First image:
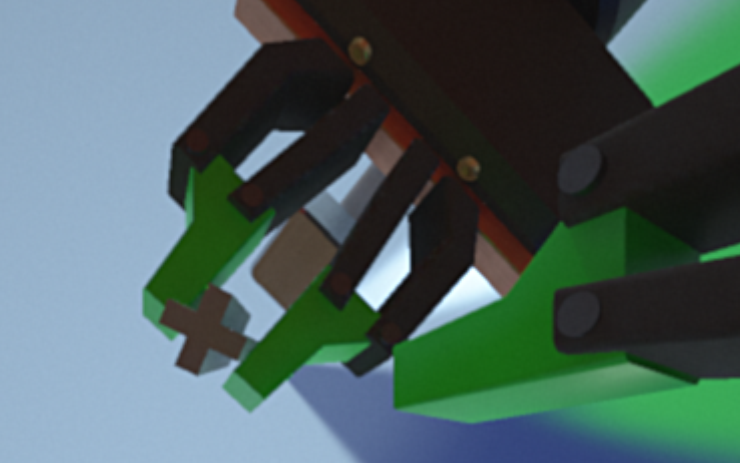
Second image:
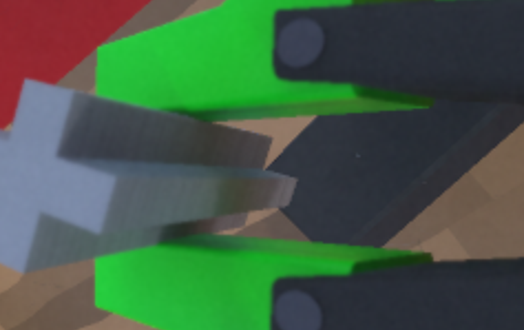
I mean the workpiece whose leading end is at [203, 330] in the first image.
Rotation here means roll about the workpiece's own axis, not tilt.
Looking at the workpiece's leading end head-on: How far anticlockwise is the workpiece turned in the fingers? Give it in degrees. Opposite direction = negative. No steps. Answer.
17

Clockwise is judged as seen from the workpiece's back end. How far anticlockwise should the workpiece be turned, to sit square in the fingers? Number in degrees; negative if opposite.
17

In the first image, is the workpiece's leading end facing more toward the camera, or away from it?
Toward

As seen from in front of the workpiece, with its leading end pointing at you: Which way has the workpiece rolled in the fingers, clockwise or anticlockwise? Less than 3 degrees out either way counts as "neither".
Anticlockwise
